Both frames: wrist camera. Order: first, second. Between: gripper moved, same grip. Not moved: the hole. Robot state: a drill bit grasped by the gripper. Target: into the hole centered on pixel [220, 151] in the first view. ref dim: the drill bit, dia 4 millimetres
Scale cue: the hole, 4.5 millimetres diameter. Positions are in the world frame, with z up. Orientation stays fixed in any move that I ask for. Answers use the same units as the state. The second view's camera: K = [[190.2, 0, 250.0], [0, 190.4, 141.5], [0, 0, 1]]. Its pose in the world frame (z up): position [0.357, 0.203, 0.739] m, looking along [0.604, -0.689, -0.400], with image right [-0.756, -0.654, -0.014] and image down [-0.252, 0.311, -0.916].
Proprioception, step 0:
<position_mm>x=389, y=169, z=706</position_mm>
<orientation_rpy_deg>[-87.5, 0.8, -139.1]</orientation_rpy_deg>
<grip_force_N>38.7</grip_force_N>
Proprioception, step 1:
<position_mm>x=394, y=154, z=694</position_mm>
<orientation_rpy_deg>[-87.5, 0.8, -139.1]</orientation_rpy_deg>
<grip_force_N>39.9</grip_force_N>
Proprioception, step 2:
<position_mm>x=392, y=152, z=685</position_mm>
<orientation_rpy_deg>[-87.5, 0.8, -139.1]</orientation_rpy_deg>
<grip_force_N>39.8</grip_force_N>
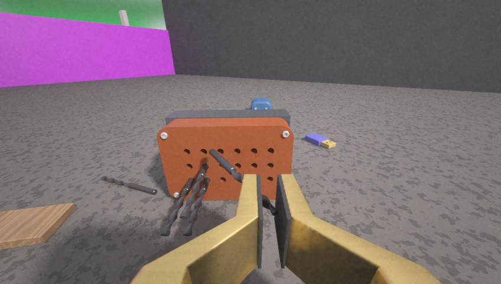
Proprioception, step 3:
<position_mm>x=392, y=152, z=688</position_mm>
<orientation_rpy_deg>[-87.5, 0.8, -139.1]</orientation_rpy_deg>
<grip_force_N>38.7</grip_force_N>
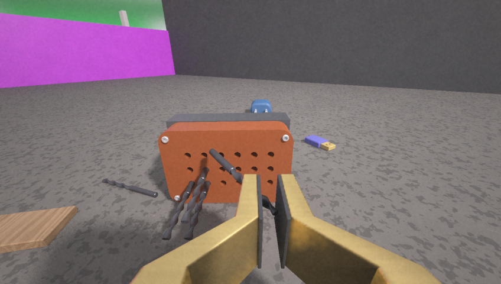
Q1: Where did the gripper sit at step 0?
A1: x=389, y=169, z=706
